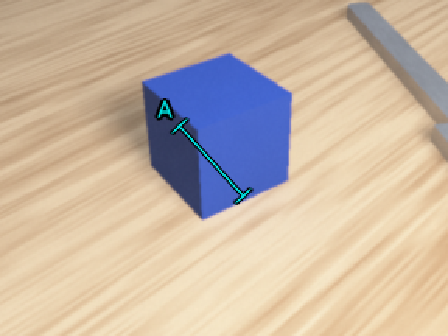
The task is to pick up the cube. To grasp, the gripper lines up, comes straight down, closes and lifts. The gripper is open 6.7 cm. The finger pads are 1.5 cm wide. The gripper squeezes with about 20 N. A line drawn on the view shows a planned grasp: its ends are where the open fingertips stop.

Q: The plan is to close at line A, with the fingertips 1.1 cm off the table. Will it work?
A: Yes
